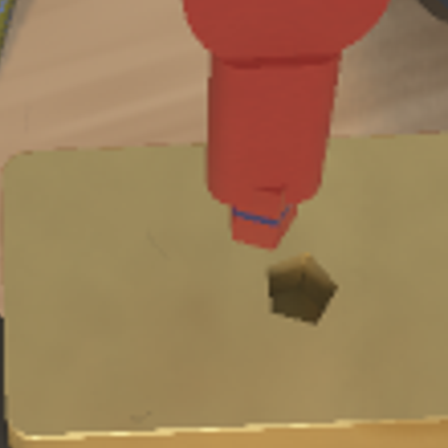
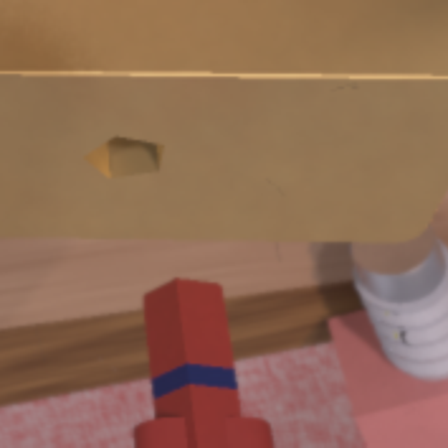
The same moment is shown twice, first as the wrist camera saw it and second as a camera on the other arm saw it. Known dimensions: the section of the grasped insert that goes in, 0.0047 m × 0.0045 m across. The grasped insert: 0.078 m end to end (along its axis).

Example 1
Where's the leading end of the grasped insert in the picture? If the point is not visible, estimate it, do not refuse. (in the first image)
(259, 219)
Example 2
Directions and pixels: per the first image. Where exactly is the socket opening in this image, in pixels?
(300, 288)
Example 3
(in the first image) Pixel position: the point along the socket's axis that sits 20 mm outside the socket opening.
(326, 180)
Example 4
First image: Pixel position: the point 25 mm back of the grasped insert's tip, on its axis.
(274, 59)
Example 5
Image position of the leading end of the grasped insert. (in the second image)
(183, 293)
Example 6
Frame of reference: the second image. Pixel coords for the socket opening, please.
(126, 158)
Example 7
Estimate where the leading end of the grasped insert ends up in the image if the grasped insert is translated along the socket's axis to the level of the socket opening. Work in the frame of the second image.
(172, 177)
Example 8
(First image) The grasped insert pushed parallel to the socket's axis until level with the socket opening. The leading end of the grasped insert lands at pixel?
(252, 257)
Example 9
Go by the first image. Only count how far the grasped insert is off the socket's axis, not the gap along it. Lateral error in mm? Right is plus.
-3.7 mm
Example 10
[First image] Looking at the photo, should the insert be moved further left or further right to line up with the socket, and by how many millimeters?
Further right, 3.7 mm
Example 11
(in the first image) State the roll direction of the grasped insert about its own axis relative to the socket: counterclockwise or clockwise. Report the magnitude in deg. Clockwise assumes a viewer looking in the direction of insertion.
Clockwise, 1 deg
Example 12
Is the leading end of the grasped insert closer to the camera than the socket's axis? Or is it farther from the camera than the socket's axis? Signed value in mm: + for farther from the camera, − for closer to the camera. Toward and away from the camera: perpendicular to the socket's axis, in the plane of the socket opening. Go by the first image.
+1.3
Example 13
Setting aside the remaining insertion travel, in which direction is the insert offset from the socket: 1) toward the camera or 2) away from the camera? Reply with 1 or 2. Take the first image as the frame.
2
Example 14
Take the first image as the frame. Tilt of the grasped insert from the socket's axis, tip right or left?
Right
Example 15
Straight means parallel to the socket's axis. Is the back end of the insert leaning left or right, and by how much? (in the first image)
Left, 2°
